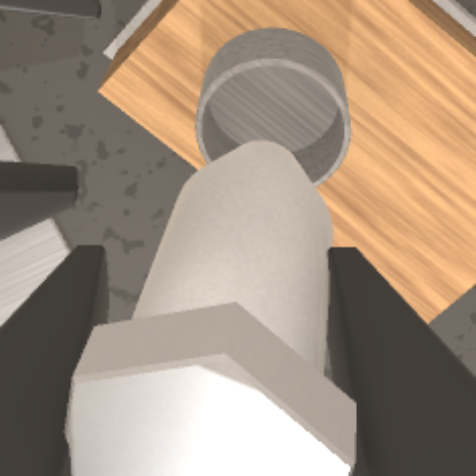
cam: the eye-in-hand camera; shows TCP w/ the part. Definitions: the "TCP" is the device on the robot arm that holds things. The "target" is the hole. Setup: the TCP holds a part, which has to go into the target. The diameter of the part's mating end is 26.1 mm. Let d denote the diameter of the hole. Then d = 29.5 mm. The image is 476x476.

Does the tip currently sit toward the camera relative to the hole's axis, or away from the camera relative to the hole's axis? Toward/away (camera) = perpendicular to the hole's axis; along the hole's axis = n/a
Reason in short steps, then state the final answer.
Tip at (264, 172), hole at (272, 131)
Gap along the axis ≈ 19.6 mm
Pushed straight in, it lands at (266, 118)
Its miss has a component of 12.4 px toward the camera
Scale that way ≈ 4.34 px/mm
Offset = 12.4 / 4.34 = 2.9 mm
So: toward
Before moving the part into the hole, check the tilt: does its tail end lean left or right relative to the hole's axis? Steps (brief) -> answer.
Tip at (264, 172)
50 mm back along its center line: (214, 401)
If it were straight, that would be at (254, 405)
The difference has a component of 41.0 px left
At about 8.17 px/mm, that's 41.0 / 8.17 = 5.0 mm
Its tail end leans asin(5.0 / 50) = 6° that way, so its tip points right
So: left
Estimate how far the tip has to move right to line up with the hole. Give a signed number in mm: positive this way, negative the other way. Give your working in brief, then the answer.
Tip at (264, 172), hole at (272, 131)
Gap along the axis ≈ 19.6 mm
Pushed straight in, it lands at (266, 118)
Its miss has a component of 6.2 px left
Scale that way ≈ 4.88 px/mm
Offset = 6.2 / 4.88 = 1.3 mm
So: 1.3
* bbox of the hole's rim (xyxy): [201, 66, 344, 193]
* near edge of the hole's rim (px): (274, 65)
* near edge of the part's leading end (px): (265, 140)
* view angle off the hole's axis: 30°
